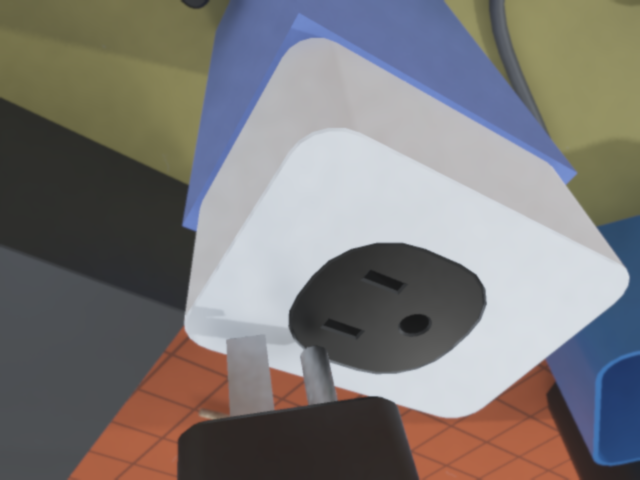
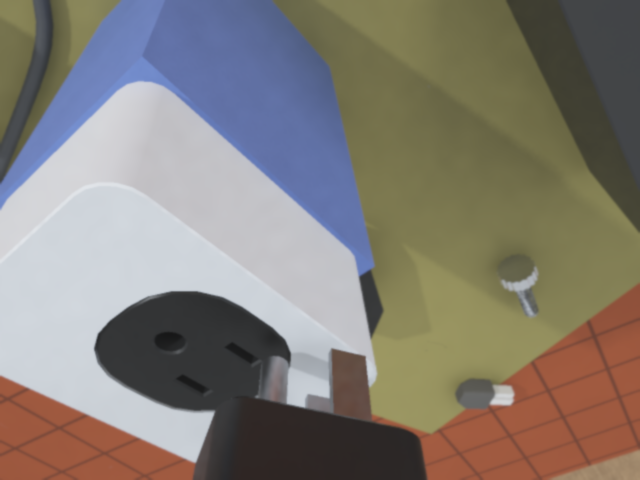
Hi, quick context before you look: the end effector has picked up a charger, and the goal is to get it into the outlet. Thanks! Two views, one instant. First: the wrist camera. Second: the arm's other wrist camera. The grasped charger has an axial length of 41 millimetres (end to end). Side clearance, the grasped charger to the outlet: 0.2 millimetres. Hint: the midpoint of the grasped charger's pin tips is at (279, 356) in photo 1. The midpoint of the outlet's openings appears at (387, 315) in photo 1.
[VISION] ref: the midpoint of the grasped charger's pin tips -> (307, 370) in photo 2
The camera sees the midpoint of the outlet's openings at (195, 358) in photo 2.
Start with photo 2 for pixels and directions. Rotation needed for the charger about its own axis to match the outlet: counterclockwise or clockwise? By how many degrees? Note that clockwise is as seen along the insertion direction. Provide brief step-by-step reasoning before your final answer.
Across its tip, its midline runs from (262, 360) to (350, 379)
Matched to the outlet, that would run from (275, 345) to (336, 393)
So it's rolled about 31° counterclockwise
=> clockwise, 31°
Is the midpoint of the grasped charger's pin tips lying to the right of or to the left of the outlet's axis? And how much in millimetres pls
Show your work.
Tip at (307, 370), outlet at (195, 358)
Gap along the axis ≈ 3.1 mm
Pushed straight in, it lands at (305, 356)
Its miss has a component of 110.2 px right
Scale that way ≈ 5.64 px/mm
Offset = 110.2 / 5.64 = 19.5 mm
=> right, 19.5 mm
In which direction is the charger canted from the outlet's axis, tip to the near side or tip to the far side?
far side
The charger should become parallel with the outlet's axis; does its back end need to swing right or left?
right
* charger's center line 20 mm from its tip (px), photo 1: (294, 470)
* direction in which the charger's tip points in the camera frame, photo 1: [-0.17, -0.67, 0.72]
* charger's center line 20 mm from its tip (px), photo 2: (306, 476)
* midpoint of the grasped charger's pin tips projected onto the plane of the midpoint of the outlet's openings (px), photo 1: (278, 342)
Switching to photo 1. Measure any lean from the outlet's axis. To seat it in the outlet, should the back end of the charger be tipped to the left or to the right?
left
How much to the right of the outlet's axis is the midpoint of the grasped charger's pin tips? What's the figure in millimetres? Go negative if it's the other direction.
-19.2
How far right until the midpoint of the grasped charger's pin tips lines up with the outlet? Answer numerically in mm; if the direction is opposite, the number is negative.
19.2
